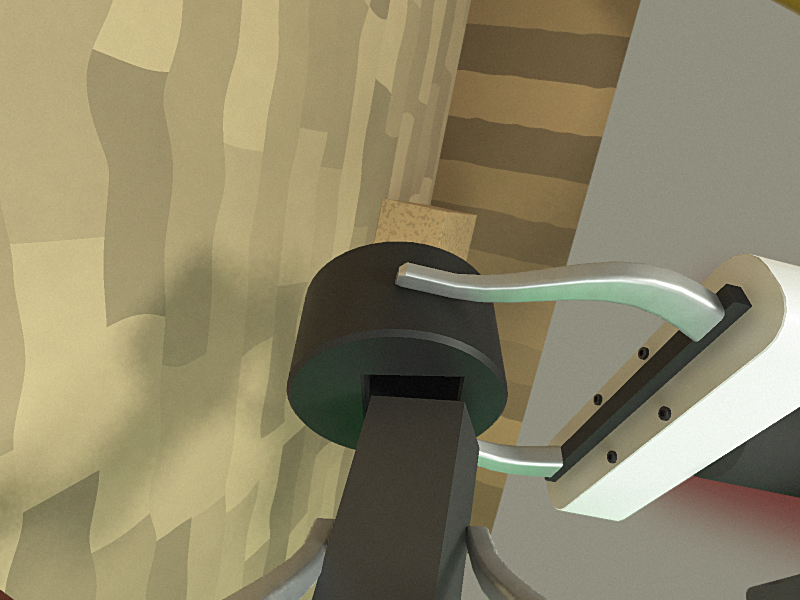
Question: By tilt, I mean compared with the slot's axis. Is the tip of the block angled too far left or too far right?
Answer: Too far right
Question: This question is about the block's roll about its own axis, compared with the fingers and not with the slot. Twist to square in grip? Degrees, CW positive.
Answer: +16°
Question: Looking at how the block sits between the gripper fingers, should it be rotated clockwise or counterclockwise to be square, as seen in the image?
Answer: Clockwise
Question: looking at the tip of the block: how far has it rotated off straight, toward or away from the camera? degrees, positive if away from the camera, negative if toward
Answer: -4°
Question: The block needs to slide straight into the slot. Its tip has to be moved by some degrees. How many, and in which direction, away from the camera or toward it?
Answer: 4 degrees, away from the camera.
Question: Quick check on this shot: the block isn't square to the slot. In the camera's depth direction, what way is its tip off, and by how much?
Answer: Toward the camera, 4°
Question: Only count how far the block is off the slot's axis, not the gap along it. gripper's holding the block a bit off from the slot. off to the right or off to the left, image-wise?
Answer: to the right
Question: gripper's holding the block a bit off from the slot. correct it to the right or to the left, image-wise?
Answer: to the left
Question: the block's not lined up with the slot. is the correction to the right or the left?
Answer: to the left
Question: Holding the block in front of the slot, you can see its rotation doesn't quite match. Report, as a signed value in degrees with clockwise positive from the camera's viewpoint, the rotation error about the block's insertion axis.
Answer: -15 degrees
